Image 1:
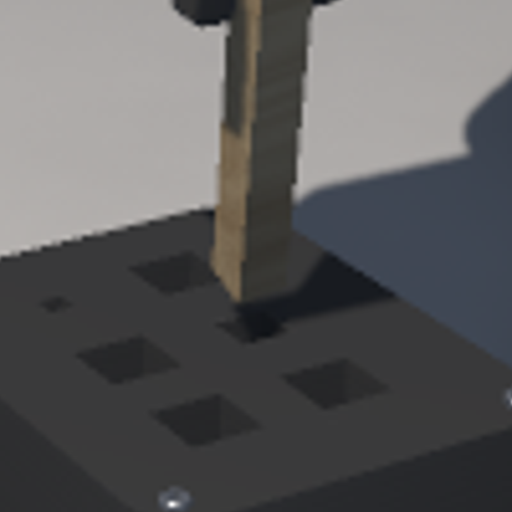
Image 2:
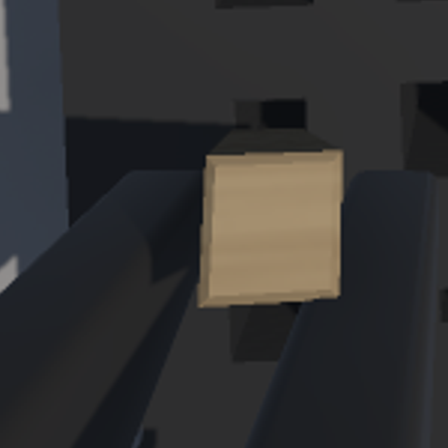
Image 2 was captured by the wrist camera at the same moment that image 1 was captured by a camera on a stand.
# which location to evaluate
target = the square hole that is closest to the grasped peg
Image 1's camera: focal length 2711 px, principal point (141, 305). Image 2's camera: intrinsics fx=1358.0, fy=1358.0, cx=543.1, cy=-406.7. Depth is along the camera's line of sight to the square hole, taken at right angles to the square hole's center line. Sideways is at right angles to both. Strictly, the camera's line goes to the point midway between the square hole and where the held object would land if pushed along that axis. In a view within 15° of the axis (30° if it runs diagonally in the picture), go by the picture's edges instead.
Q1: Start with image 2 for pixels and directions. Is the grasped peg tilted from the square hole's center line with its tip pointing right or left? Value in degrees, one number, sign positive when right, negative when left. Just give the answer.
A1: -1
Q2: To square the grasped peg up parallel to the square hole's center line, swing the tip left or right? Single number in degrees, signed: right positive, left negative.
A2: 1
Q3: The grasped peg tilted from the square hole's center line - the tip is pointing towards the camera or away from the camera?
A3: Away
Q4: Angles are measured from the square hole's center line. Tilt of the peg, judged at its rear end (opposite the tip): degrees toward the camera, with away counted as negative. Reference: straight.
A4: 25°
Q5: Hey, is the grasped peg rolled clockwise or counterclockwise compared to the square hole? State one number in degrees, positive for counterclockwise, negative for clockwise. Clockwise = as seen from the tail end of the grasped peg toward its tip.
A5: -3
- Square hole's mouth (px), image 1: (253, 325)
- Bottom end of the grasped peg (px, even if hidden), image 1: (249, 279)
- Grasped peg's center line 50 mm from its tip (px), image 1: (268, 32)
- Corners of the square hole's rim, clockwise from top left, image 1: (214, 321), (261, 309), (292, 330), (245, 343)
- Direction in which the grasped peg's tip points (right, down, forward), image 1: [-0.02, 0.64, 0.77]
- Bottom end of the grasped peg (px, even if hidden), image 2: (265, 166)
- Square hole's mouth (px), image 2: (270, 136)
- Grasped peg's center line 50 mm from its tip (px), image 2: (268, 193)
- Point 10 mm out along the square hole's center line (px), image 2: (253, 175)
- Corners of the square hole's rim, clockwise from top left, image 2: (233, 103), (303, 100), (306, 169), (236, 172)
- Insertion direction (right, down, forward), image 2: [-0.02, -0.03, 1.00]
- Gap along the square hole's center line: 7.8 mm
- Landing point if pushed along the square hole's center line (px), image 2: (277, 136)
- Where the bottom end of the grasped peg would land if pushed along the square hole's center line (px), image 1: (248, 327)
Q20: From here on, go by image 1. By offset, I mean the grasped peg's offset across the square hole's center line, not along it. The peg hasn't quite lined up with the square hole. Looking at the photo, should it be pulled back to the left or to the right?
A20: It should be pulled back to the right.
